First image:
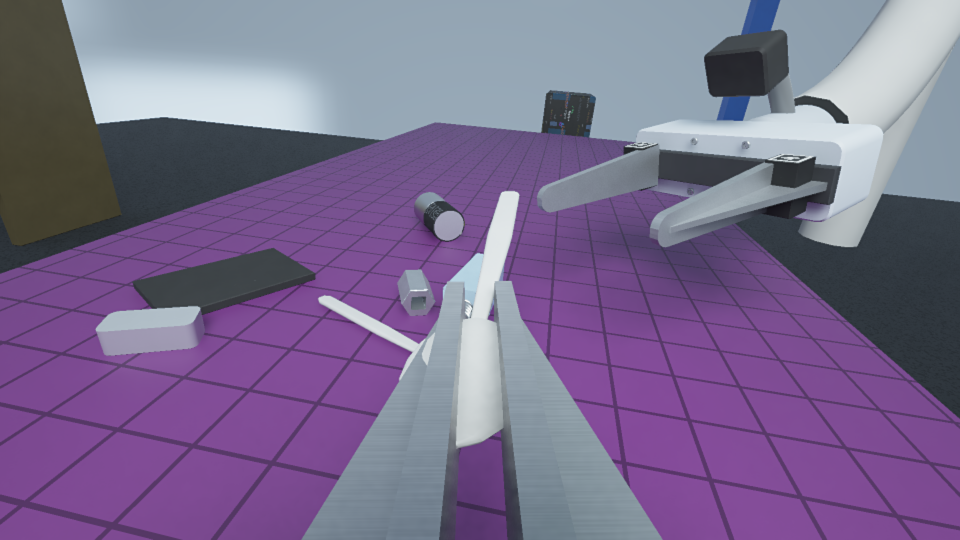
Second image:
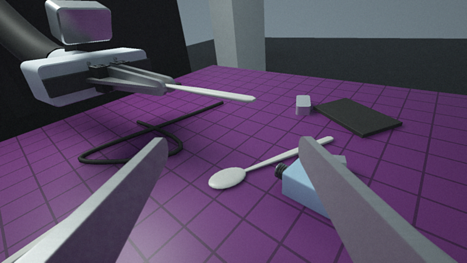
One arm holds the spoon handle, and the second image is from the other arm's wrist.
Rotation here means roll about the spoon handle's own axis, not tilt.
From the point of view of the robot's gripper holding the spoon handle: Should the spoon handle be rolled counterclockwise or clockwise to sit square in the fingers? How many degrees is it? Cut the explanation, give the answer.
0°
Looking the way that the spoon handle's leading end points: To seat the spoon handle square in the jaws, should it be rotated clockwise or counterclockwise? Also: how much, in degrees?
0°
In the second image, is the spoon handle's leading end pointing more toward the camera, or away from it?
toward
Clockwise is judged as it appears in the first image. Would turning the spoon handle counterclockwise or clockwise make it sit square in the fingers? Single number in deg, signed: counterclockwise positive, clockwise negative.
0
